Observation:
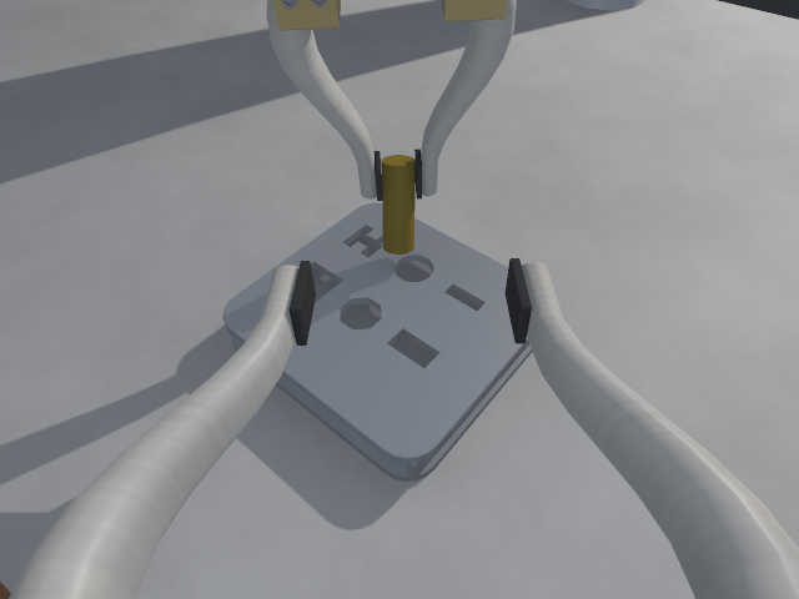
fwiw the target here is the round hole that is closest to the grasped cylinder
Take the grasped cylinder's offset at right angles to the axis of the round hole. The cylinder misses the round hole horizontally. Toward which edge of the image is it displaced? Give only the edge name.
left

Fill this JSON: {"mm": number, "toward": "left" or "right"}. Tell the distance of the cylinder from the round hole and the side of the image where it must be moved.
{"mm": 6.4, "toward": "right"}

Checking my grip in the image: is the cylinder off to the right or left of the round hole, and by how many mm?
Left, 6.4 mm

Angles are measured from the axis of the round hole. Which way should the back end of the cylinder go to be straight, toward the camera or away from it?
Toward the camera, by 16°.

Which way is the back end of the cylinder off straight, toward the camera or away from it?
Away from the camera, by 16°.

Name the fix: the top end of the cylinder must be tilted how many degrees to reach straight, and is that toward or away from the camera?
16 degrees toward the camera

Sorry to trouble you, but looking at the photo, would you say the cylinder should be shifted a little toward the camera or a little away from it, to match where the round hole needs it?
toward

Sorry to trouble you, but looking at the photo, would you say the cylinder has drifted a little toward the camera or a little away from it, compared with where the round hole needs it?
away
